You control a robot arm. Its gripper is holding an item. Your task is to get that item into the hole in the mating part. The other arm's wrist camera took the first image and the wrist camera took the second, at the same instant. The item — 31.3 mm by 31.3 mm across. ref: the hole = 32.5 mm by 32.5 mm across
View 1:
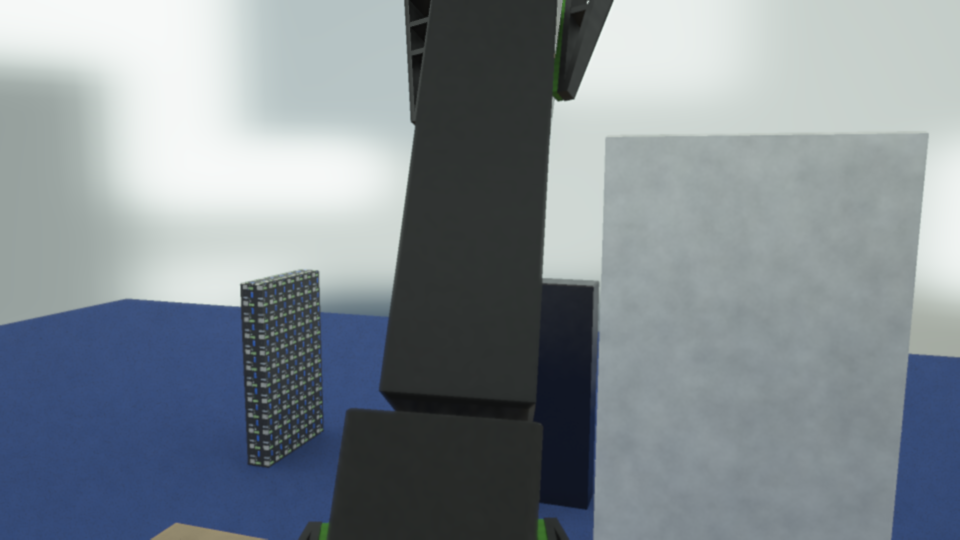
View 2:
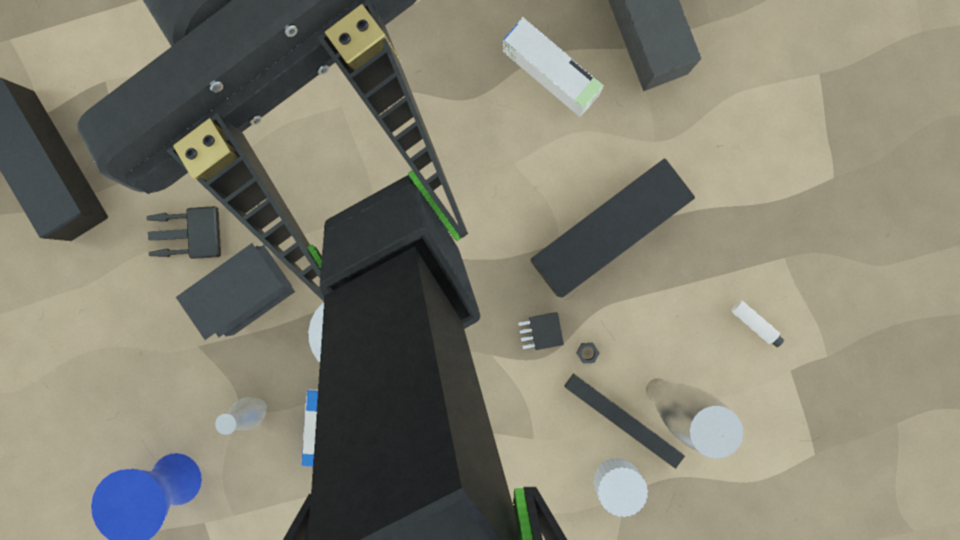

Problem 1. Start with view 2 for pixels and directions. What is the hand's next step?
Move the item 2.5 mm right. Then slide it straight in.
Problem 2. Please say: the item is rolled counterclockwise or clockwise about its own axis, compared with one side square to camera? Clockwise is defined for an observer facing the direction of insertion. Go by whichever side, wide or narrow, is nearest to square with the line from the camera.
counterclockwise
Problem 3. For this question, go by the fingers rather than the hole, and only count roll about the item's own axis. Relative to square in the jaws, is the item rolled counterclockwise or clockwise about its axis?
counterclockwise
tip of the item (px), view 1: x=461, y=416
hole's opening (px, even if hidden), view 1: x=450, y=430
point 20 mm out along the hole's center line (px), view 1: x=459, y=342
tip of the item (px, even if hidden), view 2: x=395, y=307
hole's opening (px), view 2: x=402, y=303
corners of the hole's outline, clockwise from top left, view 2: x=330, y=288, x=422, y=238, x=470, y=316, x=384, y=362
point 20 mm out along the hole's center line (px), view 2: x=407, y=336
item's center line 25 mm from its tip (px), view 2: x=400, y=351
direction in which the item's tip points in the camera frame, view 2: [-0.16, -0.45, 0.88]
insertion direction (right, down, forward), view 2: [-0.16, -0.45, 0.88]
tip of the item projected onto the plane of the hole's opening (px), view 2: x=394, y=303
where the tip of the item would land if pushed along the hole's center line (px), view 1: x=459, y=430
